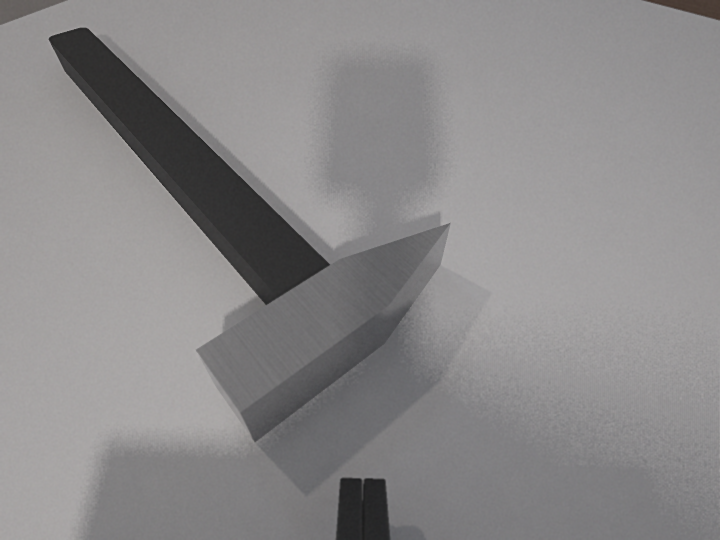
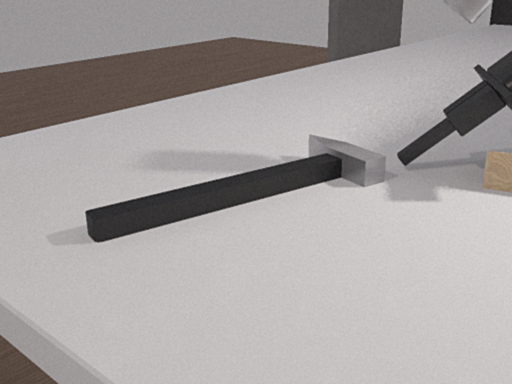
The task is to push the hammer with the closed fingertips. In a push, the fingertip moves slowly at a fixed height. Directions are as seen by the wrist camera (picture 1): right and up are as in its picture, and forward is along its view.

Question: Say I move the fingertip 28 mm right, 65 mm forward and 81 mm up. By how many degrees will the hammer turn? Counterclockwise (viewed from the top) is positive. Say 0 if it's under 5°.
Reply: 12
